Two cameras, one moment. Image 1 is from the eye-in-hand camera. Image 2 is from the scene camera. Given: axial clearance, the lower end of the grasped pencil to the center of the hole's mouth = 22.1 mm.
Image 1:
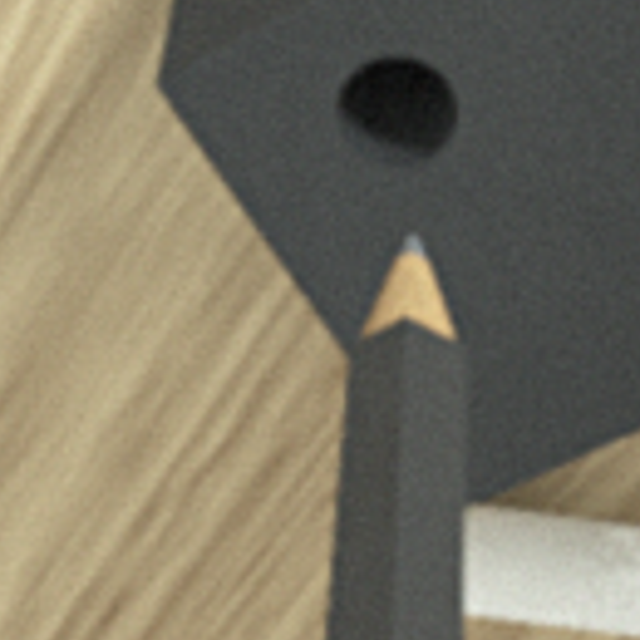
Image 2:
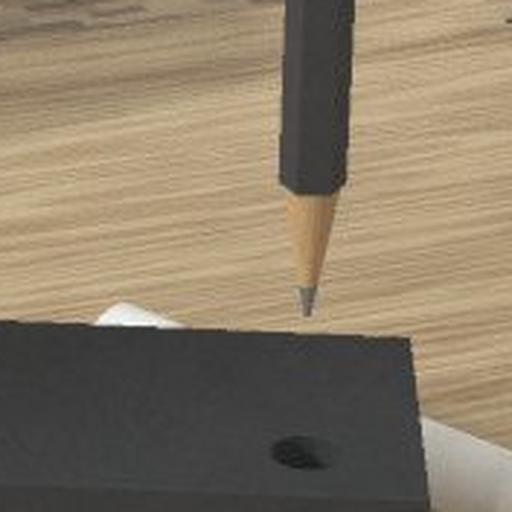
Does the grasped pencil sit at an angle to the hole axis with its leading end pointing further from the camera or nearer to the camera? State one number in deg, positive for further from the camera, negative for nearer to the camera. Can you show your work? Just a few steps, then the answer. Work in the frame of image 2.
Leading end at [306, 316]
30 mm back along its center line: [314, 131]
If it were straight, that would be at [318, 126]
The difference has a component of 5.1 px nearer to the camera
At about 2.56 px/mm, that's 5.1 / 2.56 = 2.0 mm
Its back end leans asin(2.0 / 30) = 4° that way, so its leading end points further from the camera
So: 4

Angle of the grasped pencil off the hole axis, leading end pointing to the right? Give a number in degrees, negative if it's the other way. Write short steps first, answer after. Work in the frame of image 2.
Leading end at [306, 316]
30 mm back along its center line: [314, 131]
If it were straight, that would be at [318, 126]
The difference has a component of 3.8 px to the left
At about 6.97 px/mm, that's 3.8 / 6.97 = 0.5 mm
Its back end leans asin(0.5 / 30) = 1° that way, so its leading end points to the right
So: 1

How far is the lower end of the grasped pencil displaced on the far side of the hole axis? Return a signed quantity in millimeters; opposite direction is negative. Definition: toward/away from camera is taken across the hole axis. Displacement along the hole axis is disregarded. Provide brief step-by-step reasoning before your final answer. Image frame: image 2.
Image 2: leading end at [306, 316], hole at [306, 453]
Image 1: leading end at [412, 240], hole at [396, 113]
Let g be the gap along the axis, d the offset away from image 2's camera, and s the offset to the right in image 2
s ≈ -1.3 mm
In image 2 it looks 20.1 mm out along the axis: 0.89 g + 0.45 d = 20.1
In image 1 it looks 10.1 mm out along the axis: 0.46 g + 0.78 d + 0.42 s = 10.1
Solving: g = 22.3 mm, d = 0.5 mm
So: 0.5
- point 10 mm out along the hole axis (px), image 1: [395, 167]
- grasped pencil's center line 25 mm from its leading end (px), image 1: [406, 394]
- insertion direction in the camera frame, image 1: [0.00, -0.68, 0.74]
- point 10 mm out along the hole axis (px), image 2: [310, 392]
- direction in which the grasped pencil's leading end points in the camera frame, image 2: [-0.03, 0.90, 0.44]
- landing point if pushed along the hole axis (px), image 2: [298, 450]
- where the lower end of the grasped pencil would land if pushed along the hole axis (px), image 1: [413, 114]
